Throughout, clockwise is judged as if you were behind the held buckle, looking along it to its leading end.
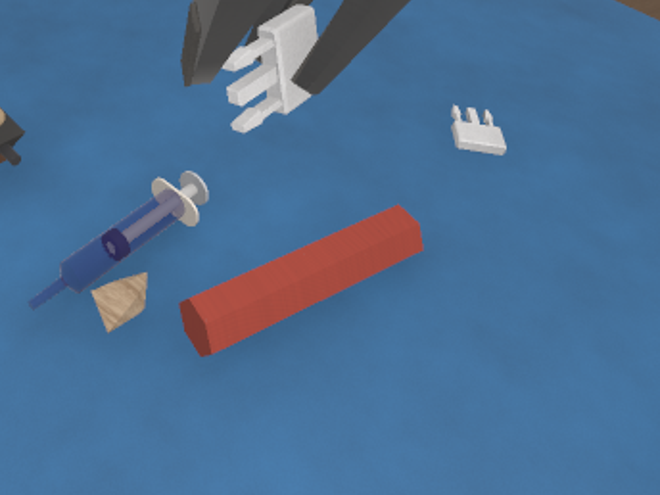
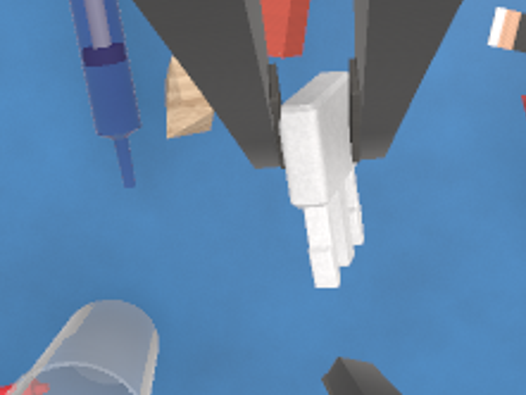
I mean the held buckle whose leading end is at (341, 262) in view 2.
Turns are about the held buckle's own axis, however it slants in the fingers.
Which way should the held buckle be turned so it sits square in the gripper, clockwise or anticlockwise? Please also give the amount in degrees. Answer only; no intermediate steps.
18° anticlockwise
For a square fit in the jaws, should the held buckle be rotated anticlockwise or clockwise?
Anticlockwise
